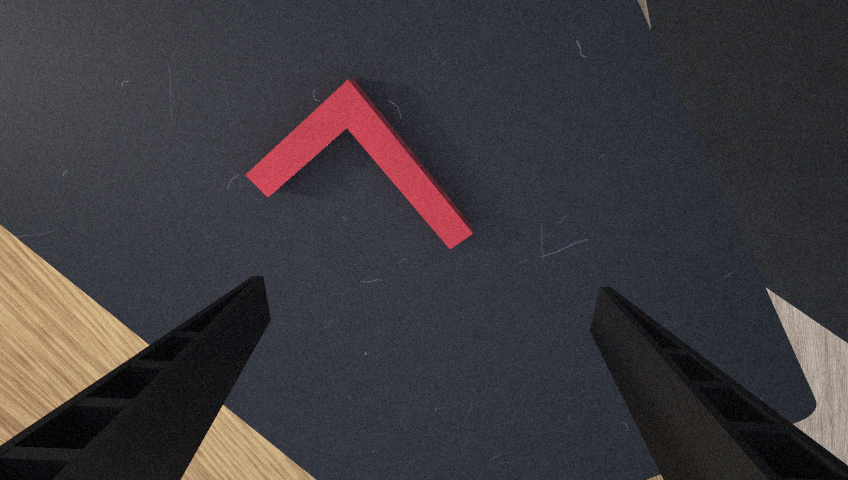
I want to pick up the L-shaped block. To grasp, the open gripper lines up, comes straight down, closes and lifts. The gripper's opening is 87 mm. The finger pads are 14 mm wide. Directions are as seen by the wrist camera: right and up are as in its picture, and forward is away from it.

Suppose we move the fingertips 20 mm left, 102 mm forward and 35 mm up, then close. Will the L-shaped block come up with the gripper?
Yes.

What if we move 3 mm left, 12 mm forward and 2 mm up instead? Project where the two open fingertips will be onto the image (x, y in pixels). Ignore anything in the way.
[272, 285] and [565, 295]

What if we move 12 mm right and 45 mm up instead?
[312, 130] and [640, 138]

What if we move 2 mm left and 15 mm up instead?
[259, 243] and [587, 253]

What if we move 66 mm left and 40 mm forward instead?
[134, 282] and [368, 289]
